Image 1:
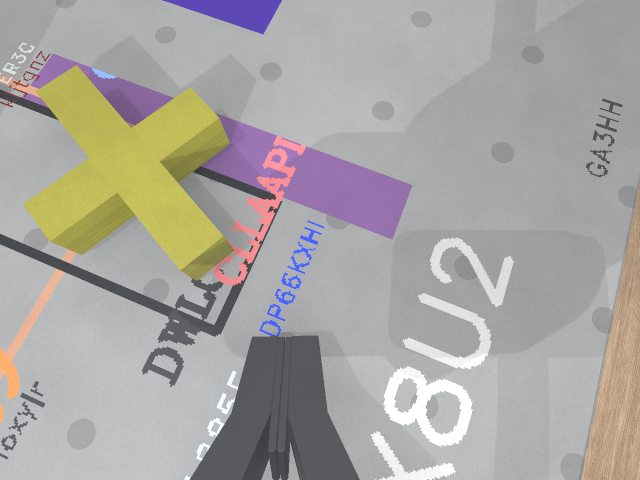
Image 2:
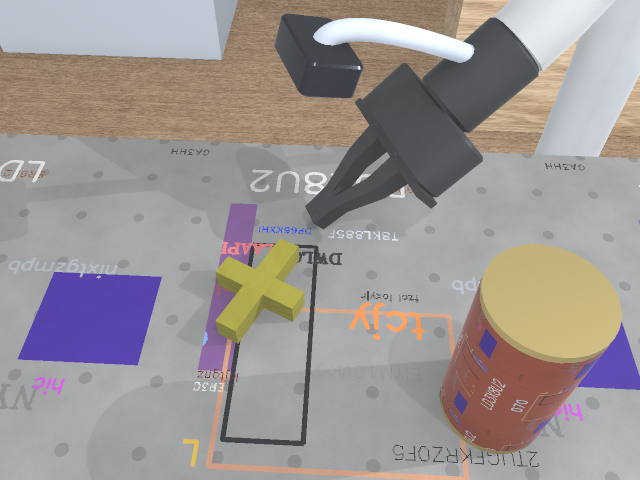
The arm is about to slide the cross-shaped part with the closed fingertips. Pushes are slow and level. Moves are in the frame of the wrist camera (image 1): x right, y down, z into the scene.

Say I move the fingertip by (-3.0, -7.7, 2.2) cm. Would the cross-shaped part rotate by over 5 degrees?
Yes

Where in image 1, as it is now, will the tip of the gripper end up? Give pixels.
(208, 121)
